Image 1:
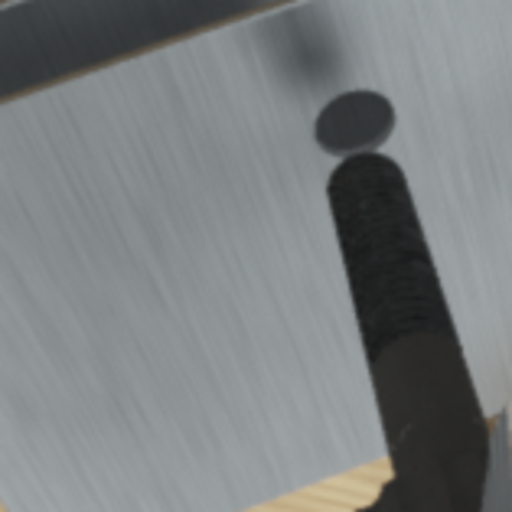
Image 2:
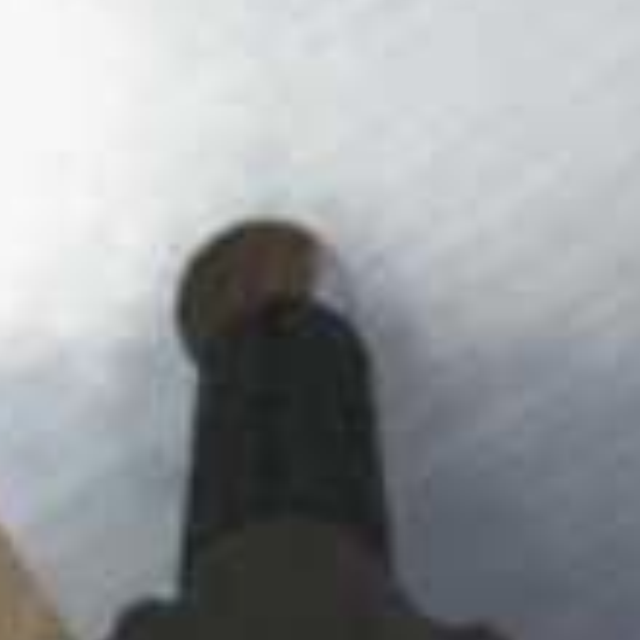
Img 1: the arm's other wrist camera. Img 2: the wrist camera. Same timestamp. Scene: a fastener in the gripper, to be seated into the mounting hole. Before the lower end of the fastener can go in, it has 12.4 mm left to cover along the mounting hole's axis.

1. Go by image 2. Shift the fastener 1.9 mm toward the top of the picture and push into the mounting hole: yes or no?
No. Tilt the fastener's rear end 5 degrees right and 8 degrees toward the top of the picture, pivoting on its tip. Then make that move, and slide it straight in.
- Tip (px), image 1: (365,184)
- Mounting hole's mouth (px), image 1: (355,124)
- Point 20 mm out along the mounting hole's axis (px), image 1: (397,225)
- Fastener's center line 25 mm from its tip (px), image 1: (402,313)
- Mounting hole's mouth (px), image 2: (265,310)
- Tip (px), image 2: (285,377)
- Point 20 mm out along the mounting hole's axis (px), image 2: (294,366)
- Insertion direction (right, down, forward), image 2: [-0.09, -0.32, 0.94]
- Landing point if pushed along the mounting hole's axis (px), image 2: (268,342)
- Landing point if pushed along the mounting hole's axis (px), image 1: (340,124)
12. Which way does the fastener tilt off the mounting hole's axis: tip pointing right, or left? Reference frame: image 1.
Right
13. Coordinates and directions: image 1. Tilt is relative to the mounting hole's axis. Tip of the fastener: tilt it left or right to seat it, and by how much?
Left by 4°
